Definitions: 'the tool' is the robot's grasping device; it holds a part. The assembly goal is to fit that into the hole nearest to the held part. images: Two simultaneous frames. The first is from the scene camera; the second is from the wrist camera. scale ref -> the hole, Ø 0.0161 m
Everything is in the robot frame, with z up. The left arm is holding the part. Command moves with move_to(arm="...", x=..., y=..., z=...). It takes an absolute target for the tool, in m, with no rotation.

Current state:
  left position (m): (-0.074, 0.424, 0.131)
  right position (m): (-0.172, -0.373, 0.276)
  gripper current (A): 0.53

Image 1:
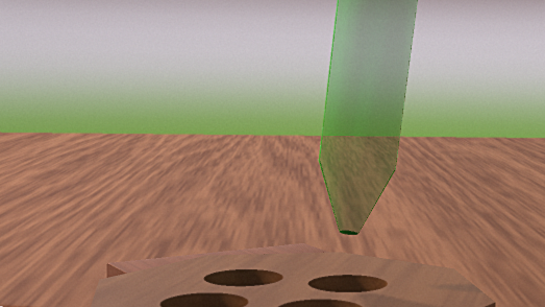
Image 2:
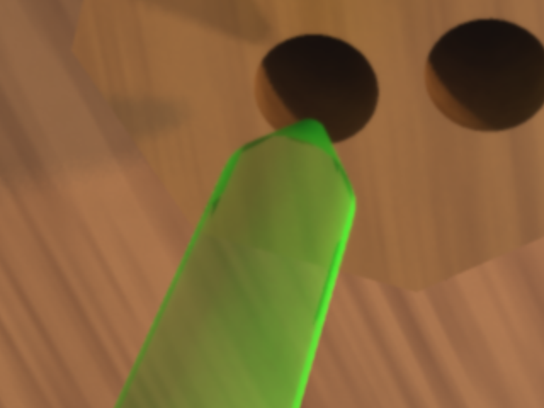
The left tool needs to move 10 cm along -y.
move_to(arm="left", x=-0.074, y=0.324, z=0.131)
